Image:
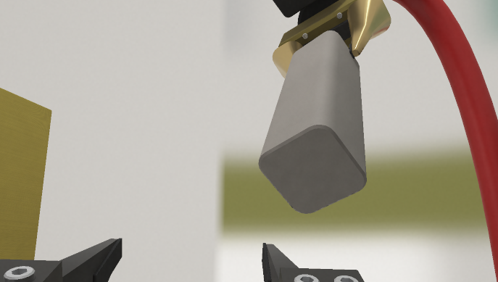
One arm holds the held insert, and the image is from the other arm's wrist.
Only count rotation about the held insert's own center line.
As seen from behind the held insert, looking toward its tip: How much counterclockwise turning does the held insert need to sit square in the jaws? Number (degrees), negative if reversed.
4
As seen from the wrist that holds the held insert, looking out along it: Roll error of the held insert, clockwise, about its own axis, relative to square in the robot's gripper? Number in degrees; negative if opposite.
4
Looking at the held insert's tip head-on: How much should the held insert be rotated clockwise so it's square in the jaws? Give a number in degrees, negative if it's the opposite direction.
4
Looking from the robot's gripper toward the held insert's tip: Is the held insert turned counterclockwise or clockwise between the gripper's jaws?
clockwise
